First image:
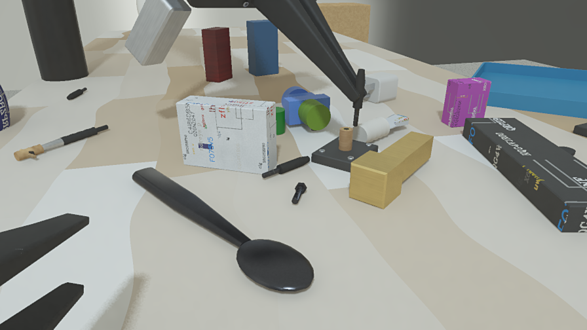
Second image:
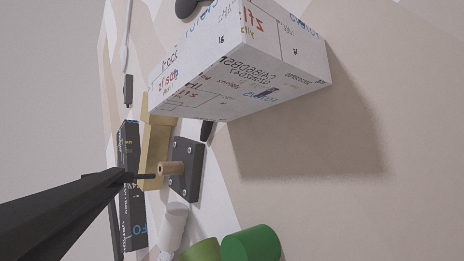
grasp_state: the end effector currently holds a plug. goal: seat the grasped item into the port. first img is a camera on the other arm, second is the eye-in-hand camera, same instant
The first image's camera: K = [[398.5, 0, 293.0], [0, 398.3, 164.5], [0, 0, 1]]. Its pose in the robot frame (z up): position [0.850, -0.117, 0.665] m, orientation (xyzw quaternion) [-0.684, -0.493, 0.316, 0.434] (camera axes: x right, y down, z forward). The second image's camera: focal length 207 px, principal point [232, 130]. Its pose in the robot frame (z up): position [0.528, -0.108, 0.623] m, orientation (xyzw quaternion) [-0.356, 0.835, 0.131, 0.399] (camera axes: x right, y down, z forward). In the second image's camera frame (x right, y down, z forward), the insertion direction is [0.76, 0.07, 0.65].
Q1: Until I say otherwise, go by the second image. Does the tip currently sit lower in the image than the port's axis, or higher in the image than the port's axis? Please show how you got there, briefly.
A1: Tip at [155, 176], port at [160, 168]
Gap along the axis ≈ 1.2 mm
Pushed straight in, it lands at [156, 175]
Its miss has a component of 6.8 px toward the bottom of the picture
Scale that way ≈ 1.52 px/mm
Offset = 6.8 / 1.52 = 4.5 mm
=> Lower
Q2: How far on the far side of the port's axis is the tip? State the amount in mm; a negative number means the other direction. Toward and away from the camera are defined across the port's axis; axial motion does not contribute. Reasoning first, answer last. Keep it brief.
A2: The second image: tip at [155, 176], port at [160, 168]
The first image: tip at [355, 126], port at [346, 128]
Let g be the gap along the axis, d the offset away from the second image's camera, and s the offset downward in the second image
s ≈ 4.4 mm
In the second image it looks 3.1 mm out along the axis: 0.93 g + 0.37 d - 0.01 s = 3.1
In the first image it looks 6.1 mm across the axis (right is positive): 0.99 d + 0.16 s = 6.1
Solving: g = 1.2 mm, d = 5.5 mm
=> 5.5
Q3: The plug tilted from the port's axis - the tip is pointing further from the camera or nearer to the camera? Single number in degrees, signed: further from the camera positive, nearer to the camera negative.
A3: -3
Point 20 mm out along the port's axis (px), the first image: [347, 101]
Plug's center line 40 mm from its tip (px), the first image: [361, 70]
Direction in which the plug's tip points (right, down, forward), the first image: [-0.03, 0.88, 0.47]
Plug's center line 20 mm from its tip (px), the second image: [121, 177]
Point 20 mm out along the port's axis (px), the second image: [127, 170]
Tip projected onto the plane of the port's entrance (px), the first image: [355, 127]
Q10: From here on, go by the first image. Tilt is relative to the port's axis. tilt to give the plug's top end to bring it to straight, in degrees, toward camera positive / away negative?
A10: -3°
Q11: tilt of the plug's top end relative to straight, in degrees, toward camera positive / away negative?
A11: +3°
